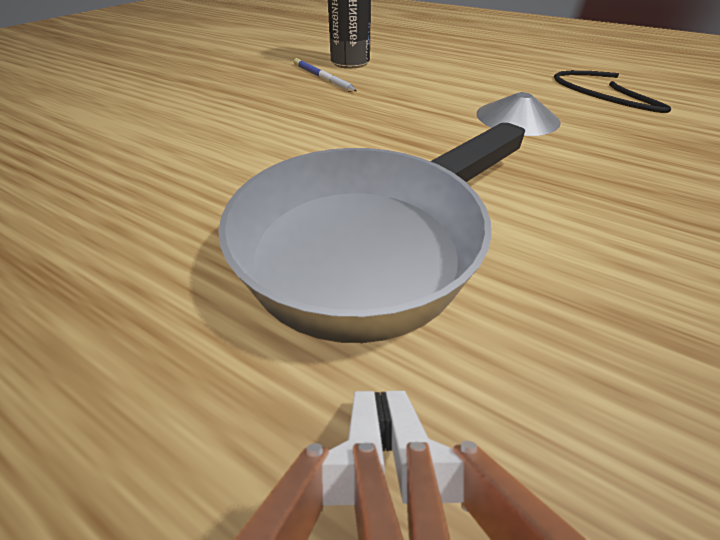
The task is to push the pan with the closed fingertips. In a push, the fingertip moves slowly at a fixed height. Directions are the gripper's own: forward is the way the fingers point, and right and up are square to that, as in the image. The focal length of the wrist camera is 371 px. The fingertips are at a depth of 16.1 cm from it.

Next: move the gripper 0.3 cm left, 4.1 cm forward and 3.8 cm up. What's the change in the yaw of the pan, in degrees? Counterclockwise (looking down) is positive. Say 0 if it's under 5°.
0

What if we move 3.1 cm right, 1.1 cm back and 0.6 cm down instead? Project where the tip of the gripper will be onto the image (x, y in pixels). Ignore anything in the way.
(457, 427)

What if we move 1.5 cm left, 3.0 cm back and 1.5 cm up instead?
(342, 398)
